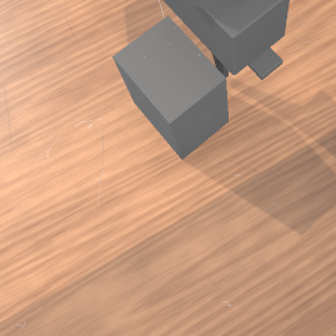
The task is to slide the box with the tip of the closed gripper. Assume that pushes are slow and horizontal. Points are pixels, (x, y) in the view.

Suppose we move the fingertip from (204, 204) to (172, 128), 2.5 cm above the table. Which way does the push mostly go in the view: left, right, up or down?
up

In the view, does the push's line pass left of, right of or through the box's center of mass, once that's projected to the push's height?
Left of it

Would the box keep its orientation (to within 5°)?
No
